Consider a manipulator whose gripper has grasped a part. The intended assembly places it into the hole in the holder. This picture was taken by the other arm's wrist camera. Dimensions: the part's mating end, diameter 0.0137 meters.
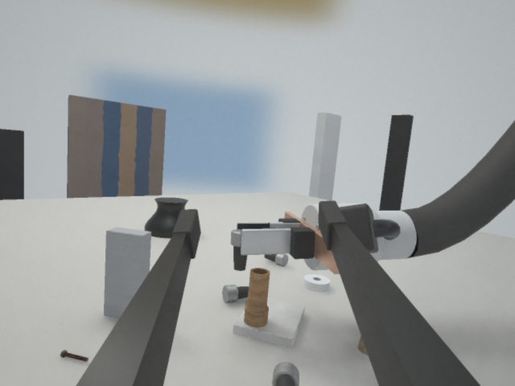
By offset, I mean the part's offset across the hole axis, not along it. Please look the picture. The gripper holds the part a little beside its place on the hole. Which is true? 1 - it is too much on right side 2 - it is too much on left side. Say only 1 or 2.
2
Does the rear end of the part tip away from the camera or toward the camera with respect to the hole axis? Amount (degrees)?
Away, 5°
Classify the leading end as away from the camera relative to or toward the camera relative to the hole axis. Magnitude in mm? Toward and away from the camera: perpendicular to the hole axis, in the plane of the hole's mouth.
Unclear from this view: probably between 13.0 mm toward and 2.0 mm toward. A closer look or another angle would help.
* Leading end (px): (239, 269)
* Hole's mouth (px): (260, 271)
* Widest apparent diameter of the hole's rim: 15 px
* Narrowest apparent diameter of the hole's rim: 5 px
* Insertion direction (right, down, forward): [-0.08, 0.99, 0.12]
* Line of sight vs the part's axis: 75°
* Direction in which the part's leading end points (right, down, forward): [-0.05, 1.00, 0.04]
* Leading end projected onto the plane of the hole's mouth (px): (239, 272)
